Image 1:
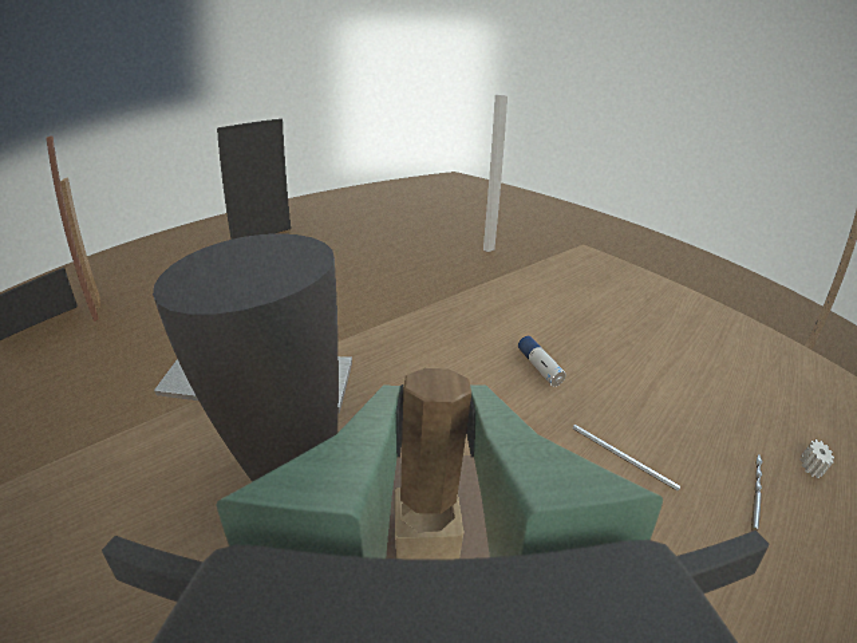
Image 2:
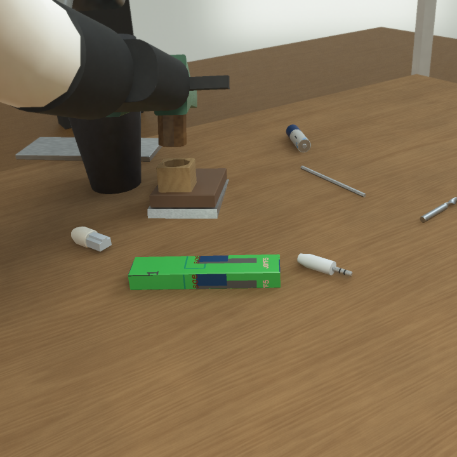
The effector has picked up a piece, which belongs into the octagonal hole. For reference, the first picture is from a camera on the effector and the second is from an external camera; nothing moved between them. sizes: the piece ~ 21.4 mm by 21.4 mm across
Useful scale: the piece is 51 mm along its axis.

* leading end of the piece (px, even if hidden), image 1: [428, 494]
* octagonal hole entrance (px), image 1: [427, 510]
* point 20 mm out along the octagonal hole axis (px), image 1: [428, 480]
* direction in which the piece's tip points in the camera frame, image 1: [-0.06, 0.94, 0.34]
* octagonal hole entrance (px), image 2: [175, 162]
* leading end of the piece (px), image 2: [172, 144]
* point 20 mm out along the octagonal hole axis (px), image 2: [173, 139]
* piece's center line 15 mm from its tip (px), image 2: [172, 126]
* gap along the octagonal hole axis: 17 mm
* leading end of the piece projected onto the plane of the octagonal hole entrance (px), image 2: [174, 164]
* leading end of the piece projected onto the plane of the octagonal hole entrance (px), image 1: [427, 518]
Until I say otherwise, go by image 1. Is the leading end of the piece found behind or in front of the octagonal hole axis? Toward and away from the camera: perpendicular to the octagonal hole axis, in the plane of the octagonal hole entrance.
in front
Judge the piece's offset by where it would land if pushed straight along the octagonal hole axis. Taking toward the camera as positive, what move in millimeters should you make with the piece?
-4 mm
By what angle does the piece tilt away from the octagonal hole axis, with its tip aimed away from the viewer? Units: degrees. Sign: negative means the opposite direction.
-6
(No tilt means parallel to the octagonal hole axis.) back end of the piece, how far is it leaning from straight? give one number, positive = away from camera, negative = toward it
+6°
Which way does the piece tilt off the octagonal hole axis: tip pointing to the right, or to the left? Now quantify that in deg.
2° left
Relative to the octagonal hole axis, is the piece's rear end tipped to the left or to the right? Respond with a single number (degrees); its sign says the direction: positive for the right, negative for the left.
2
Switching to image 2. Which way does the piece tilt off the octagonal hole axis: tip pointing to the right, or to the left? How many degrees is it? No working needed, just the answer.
4° left
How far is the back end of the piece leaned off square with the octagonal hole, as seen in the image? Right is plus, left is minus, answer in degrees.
4°
